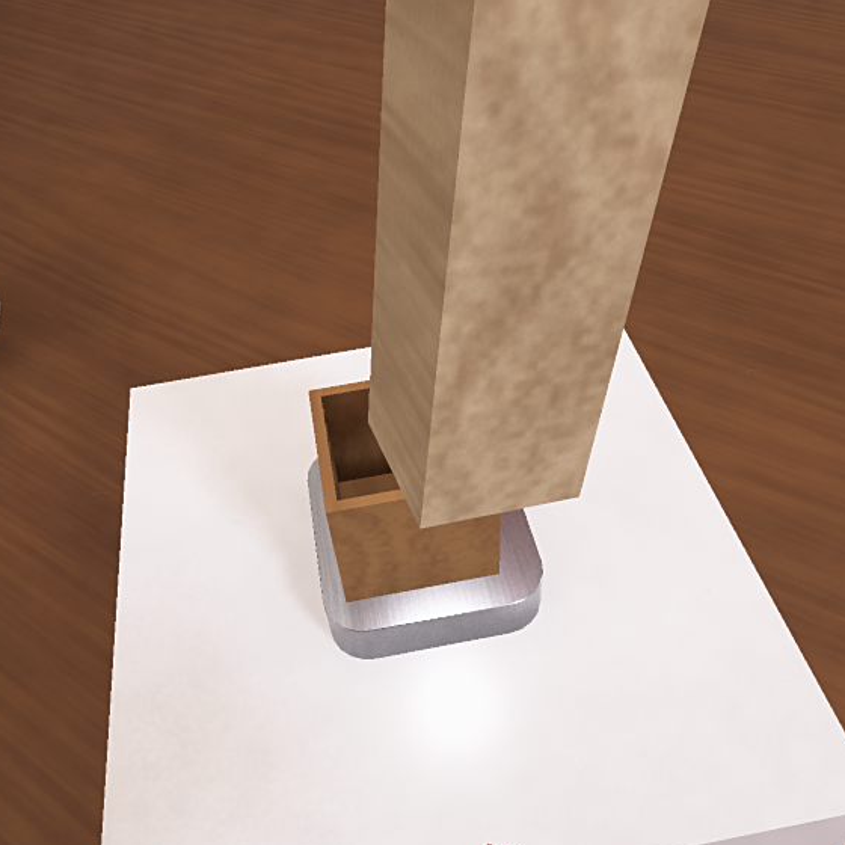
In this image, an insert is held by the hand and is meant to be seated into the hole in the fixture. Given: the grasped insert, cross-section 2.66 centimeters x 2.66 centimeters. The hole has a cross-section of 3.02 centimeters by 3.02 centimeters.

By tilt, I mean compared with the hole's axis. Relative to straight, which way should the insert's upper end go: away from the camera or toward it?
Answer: Its upper end should go toward the camera.

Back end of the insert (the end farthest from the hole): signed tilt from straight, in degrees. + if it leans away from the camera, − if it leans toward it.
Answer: 8.6°

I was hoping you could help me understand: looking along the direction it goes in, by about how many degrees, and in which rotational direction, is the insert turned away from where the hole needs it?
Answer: 8.9° counterclockwise

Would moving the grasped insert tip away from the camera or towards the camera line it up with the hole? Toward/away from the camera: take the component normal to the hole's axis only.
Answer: away

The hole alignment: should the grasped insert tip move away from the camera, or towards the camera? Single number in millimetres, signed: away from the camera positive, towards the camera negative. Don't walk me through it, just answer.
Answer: 30.1

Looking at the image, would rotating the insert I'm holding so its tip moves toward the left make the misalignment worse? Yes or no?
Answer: Yes

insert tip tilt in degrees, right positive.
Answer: -7.8

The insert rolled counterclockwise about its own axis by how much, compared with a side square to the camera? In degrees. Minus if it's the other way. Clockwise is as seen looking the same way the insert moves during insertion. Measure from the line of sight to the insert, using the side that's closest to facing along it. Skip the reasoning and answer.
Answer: 27.4

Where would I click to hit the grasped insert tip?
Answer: (469, 458)

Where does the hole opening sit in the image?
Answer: (399, 433)

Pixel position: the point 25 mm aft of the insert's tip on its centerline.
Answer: (488, 326)

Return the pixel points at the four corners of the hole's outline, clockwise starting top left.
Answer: (320, 396), (453, 373), (485, 473), (336, 500)

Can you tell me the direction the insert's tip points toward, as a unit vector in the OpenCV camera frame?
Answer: [-0.05, 0.77, 0.64]

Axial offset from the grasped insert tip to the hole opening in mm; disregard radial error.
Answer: 25.0 mm

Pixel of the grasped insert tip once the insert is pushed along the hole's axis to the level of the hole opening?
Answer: (471, 546)

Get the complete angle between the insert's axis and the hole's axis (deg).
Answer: 11.6
